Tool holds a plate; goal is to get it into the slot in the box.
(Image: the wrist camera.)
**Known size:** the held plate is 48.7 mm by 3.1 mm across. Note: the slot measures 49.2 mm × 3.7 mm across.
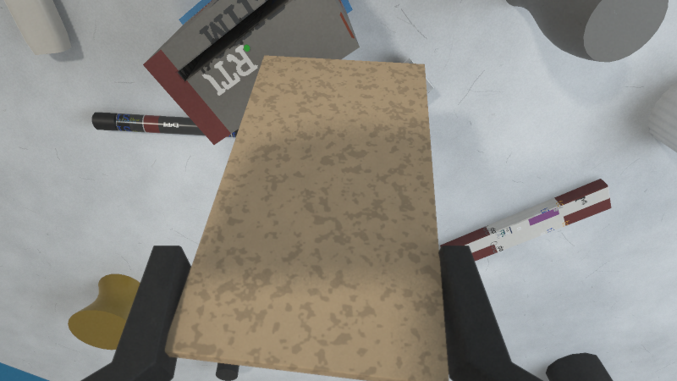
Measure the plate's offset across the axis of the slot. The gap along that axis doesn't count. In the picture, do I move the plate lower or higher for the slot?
Move it higher in the picture.

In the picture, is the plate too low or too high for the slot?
It's too low in the picture.

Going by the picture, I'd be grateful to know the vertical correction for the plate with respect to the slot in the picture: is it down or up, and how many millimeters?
Up, 6.1 mm

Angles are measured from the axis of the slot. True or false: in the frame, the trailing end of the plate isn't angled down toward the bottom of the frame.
False

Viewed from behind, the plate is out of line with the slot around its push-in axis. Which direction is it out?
Clockwise

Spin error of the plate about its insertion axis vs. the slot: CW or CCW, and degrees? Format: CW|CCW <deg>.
CW 33.2

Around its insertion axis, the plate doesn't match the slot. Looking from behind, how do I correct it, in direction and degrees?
Counter-clockwise by 33.2°

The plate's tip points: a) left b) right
b

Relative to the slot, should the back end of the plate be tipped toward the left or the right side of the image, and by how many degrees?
Toward the right side, 7.4 degrees

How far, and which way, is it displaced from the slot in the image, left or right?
33.2 mm right

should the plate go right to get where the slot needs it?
no
